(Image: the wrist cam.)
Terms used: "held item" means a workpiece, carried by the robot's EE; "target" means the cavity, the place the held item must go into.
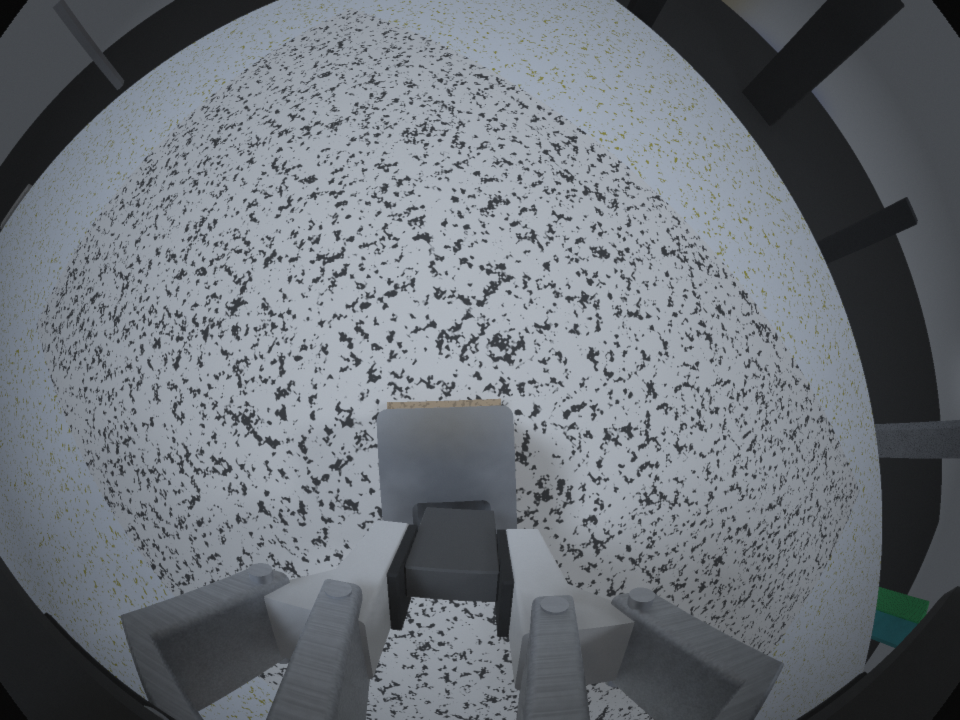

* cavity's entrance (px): (452,521)
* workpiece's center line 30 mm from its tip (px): (452,577)
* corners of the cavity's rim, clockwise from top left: (411,503), (490,499), (492,537), (414,541)
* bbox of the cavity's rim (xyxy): [411, 499, 492, 541]
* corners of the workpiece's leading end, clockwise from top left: (427,507), (492,511), (491,533), (427,530)
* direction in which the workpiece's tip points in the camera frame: [0.00, 0.01, 1.00]

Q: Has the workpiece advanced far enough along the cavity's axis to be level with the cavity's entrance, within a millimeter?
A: no
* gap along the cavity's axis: 5.1 mm
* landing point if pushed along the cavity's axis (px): (458,516)

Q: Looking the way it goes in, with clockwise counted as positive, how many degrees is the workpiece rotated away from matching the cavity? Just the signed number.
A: +4.3

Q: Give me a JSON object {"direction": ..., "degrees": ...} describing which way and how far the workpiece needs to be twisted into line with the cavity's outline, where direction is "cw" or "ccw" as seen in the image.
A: {"direction": "ccw", "degrees": 4.3}

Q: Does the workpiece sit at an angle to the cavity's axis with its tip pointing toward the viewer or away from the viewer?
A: toward

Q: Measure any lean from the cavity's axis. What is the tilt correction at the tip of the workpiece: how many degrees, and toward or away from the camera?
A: 6.1° away from the camera

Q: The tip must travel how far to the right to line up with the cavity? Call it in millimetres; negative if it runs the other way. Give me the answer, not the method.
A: -2.2

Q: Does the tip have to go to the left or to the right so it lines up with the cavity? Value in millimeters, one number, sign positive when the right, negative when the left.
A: -2.2

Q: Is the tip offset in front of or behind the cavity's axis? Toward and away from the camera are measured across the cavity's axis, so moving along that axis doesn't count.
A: in front

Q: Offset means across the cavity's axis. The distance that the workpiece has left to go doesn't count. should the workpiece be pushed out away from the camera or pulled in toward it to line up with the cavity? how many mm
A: pushed out away from the camera, 1.4 mm

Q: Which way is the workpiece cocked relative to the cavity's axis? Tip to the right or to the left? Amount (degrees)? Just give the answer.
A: right, 6.6°
